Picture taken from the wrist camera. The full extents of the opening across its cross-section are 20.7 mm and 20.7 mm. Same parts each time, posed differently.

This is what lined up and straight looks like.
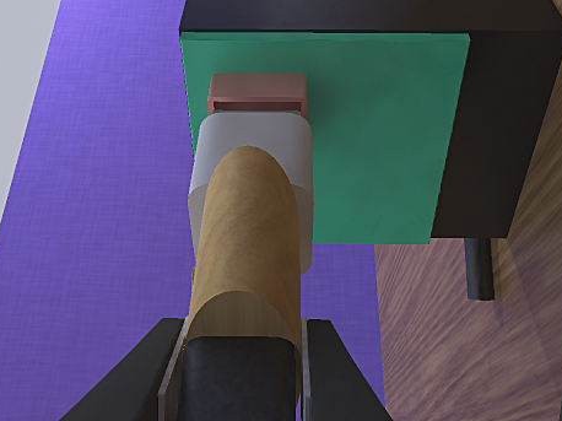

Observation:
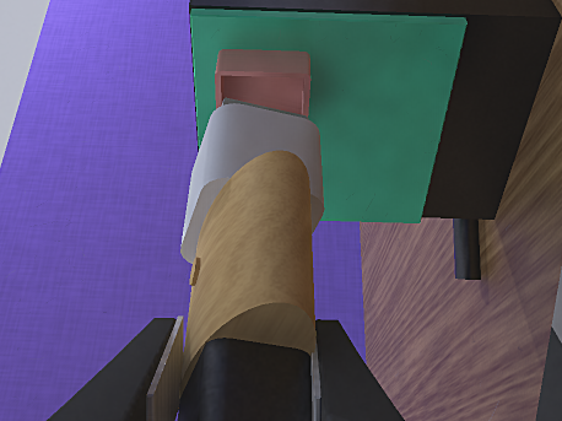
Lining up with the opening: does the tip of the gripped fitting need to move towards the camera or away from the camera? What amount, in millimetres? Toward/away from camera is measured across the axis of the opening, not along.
1.3 mm away
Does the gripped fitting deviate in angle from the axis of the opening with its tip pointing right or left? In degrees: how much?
0.8 degrees left
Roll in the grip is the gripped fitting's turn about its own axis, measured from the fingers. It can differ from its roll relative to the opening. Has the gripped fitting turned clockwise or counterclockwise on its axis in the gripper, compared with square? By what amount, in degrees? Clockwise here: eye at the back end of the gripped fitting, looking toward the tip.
17.3 degrees clockwise
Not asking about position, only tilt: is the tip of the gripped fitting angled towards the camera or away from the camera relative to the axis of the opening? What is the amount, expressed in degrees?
2.2 degrees towards
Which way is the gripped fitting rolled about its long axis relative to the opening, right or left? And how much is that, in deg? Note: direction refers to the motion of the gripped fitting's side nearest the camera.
15.4 degrees right
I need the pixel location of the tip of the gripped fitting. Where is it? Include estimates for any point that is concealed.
(254, 134)
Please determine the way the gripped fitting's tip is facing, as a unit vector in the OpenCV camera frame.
[0.00, -0.61, 0.79]

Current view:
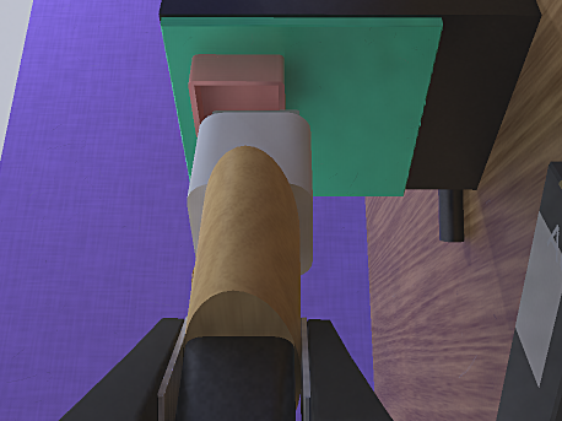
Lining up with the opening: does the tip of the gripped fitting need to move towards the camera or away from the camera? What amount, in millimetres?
2.8 mm away
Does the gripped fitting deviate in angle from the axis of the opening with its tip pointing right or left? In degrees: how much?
0.9 degrees right
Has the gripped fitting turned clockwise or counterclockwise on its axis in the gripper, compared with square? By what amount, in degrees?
1.1 degrees counterclockwise
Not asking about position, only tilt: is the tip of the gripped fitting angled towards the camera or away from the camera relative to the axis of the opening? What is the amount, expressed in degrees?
9.2 degrees away
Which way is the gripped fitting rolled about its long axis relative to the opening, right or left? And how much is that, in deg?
1.1 degrees left
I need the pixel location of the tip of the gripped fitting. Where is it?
(258, 140)
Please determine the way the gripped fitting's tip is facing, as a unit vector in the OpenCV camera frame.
[0.01, -0.58, 0.81]

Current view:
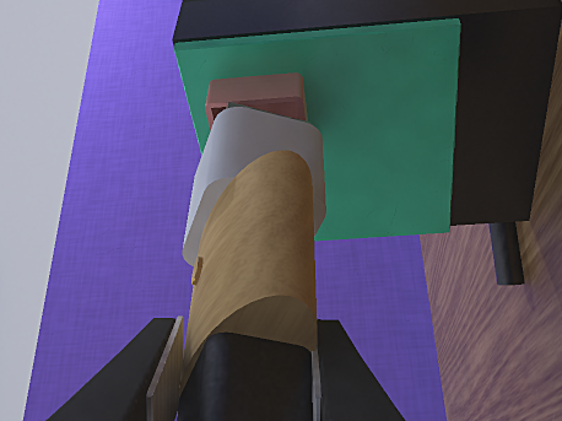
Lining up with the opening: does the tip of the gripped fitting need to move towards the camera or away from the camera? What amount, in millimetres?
1.9 mm away
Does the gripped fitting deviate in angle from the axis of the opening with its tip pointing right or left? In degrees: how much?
0.0 degrees
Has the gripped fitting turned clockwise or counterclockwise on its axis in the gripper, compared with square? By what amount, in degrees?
18.1 degrees clockwise
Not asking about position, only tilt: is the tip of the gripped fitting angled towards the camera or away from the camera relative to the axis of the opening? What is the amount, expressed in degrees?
0.0 degrees
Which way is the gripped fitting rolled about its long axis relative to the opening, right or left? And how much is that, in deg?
24.5 degrees right
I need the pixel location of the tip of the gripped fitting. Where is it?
(257, 140)
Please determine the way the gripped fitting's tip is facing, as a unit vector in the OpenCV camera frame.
[0.01, -0.58, 0.81]

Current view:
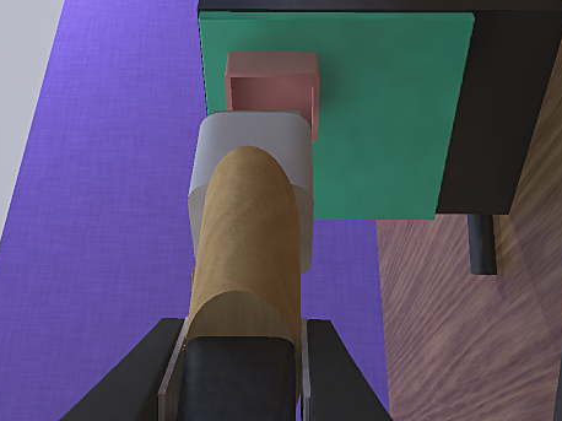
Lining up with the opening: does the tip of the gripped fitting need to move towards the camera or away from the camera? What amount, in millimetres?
0.1 mm away
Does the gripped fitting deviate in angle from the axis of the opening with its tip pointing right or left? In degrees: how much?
0.0 degrees
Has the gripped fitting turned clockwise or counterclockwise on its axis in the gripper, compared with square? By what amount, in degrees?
0.0 degrees
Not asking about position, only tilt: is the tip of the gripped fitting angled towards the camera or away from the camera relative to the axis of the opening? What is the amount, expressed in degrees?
0.0 degrees
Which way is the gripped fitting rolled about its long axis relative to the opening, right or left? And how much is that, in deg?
0.0 degrees
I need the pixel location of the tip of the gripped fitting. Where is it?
(258, 140)
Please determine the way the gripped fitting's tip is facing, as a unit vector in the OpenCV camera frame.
[0.01, -0.58, 0.81]

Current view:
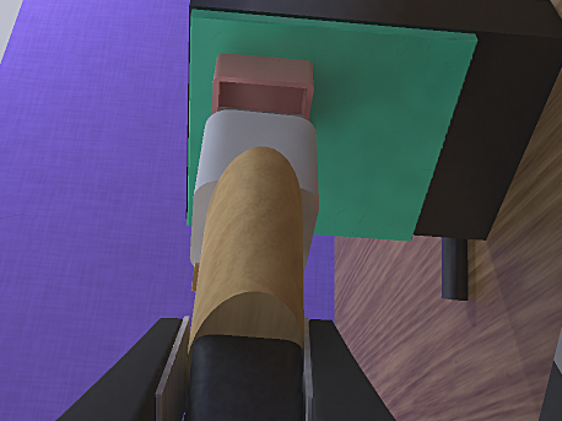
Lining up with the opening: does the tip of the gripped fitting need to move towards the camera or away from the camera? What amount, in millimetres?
3.7 mm towards
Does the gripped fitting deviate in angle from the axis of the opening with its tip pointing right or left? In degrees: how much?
0.0 degrees
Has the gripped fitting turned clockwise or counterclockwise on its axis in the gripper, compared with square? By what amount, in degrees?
7.0 degrees clockwise
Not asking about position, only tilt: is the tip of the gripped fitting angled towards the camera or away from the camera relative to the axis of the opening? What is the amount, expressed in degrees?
0.0 degrees
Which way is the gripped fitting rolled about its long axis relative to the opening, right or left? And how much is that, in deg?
1.4 degrees right
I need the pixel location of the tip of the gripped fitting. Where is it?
(258, 140)
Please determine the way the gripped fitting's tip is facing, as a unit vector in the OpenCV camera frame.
[0.01, -0.58, 0.81]

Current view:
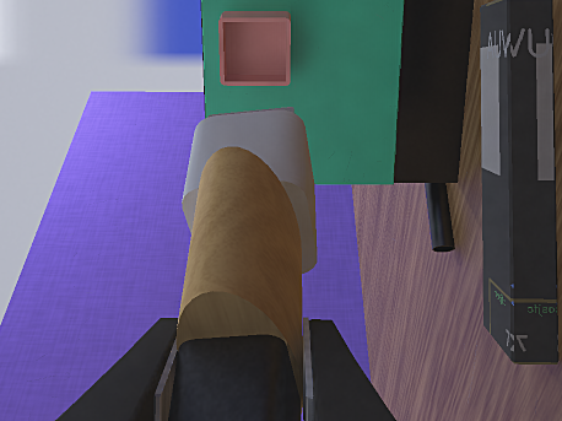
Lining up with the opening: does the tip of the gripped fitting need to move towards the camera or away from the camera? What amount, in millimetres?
1.9 mm towards
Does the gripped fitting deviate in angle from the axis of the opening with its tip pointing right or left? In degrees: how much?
2.5 degrees left
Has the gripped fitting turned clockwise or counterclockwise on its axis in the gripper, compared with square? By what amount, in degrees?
7.8 degrees counterclockwise
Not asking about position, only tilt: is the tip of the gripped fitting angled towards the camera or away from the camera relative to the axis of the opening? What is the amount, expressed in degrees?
18.4 degrees towards
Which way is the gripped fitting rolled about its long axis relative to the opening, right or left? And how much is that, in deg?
7.8 degrees left
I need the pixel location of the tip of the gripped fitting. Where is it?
(257, 140)
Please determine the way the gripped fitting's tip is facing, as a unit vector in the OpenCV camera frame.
[0.01, -0.58, 0.81]

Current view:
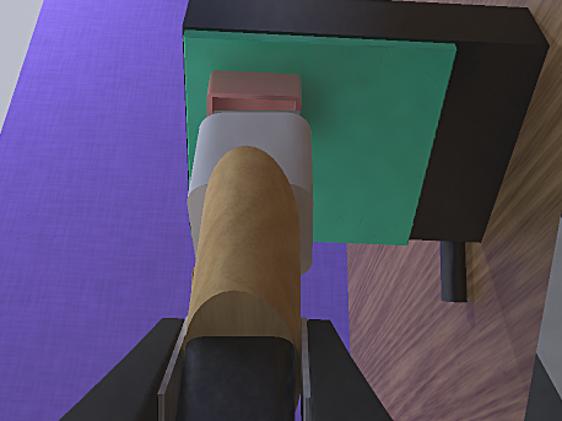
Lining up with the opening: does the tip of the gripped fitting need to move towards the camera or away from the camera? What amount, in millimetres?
4.7 mm away
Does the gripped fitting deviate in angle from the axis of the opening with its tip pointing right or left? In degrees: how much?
0.1 degrees right
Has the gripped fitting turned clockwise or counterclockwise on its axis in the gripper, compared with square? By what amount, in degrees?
0.8 degrees counterclockwise
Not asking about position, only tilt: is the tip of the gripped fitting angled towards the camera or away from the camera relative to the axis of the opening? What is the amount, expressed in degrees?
1.2 degrees towards
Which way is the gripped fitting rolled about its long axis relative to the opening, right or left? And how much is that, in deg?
4.1 degrees left
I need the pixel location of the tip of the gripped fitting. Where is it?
(258, 140)
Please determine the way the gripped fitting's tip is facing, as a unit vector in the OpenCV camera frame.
[0.01, -0.58, 0.81]
